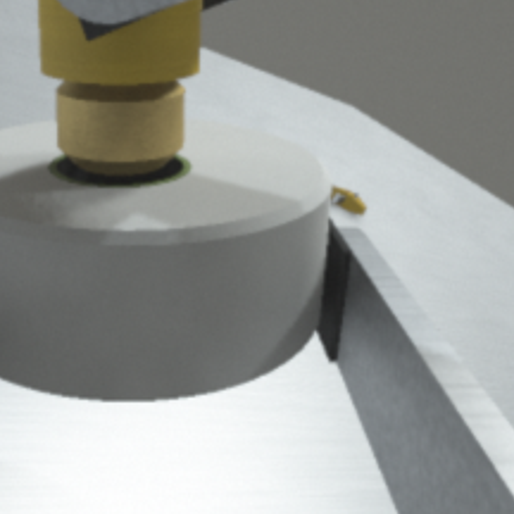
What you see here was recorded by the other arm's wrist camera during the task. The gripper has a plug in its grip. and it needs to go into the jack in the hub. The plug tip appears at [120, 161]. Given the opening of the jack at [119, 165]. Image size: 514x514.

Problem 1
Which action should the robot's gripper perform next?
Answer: It's lined up and straight, so guide it straight in.
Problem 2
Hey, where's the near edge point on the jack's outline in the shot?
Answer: [119, 185]
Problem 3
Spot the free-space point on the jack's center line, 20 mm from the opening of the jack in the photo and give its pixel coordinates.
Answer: [119, 31]
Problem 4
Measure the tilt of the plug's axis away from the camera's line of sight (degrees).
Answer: 73
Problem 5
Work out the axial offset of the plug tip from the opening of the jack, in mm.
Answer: 1
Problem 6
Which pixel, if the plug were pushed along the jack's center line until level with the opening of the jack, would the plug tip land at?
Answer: [120, 165]
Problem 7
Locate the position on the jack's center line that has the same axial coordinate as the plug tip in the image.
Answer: [119, 161]
